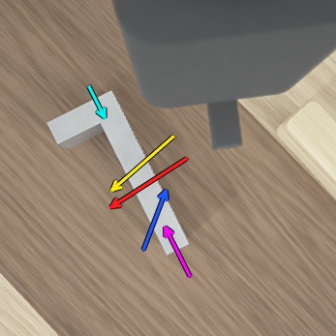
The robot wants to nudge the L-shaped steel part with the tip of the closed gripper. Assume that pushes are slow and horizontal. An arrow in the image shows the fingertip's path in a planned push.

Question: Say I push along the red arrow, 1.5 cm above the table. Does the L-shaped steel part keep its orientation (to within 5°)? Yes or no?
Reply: No
